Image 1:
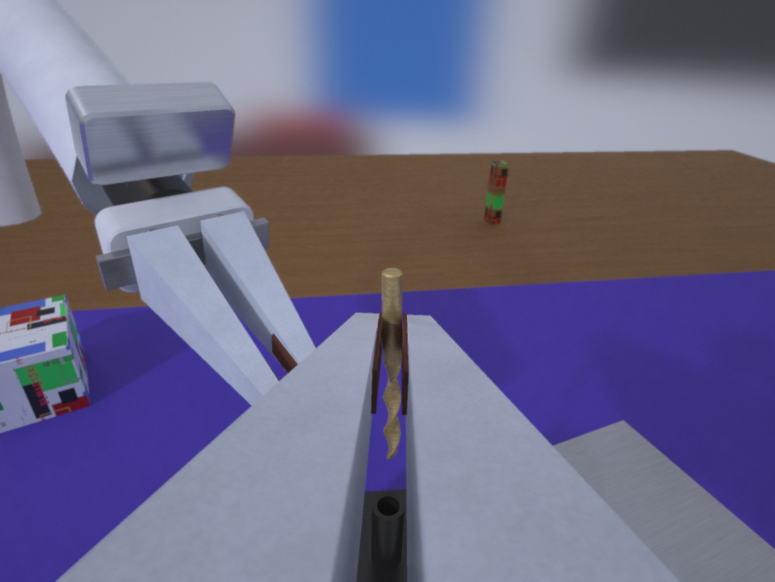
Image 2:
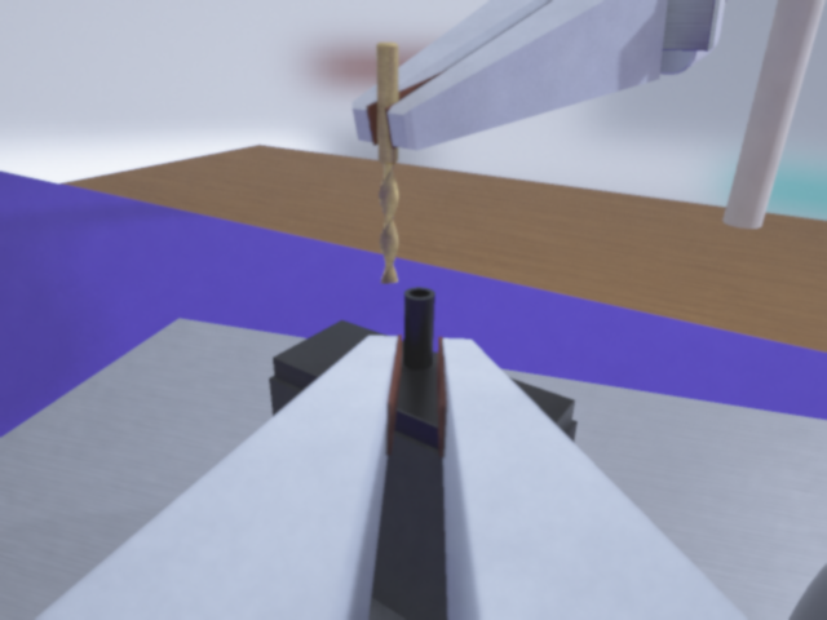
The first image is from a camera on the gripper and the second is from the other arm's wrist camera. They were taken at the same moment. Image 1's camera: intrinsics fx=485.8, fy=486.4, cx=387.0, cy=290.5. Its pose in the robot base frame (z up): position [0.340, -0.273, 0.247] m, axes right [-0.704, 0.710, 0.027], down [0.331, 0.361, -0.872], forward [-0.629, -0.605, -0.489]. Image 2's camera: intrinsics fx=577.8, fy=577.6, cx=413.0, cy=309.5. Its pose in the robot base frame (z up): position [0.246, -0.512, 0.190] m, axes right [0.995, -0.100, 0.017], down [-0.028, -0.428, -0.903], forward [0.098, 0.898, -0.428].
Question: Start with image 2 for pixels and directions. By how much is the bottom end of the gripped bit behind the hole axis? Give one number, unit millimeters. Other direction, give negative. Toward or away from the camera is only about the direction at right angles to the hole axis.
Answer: -9.9
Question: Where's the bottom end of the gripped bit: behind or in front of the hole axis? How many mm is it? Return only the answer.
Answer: In front, 9.9 mm
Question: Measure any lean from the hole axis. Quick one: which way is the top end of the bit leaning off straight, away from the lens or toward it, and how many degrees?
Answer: Toward the lens, 3°
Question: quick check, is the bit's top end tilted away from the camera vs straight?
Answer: no
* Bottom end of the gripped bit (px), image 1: [392, 453]
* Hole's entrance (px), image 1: [388, 505]
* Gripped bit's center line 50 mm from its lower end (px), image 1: [392, 323]
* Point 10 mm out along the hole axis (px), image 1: [389, 484]
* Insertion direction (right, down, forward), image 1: [-0.03, 0.87, 0.49]
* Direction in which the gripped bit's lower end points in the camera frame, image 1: [0.00, 0.89, 0.45]
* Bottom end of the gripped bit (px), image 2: [389, 281]
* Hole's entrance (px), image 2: [419, 293]
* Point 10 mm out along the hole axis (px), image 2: [420, 264]
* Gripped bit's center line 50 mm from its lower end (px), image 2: [387, 110]
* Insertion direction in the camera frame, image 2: [-0.02, 0.90, 0.43]
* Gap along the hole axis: 7.9 mm
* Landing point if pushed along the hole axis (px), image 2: [389, 305]
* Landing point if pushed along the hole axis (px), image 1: [391, 470]
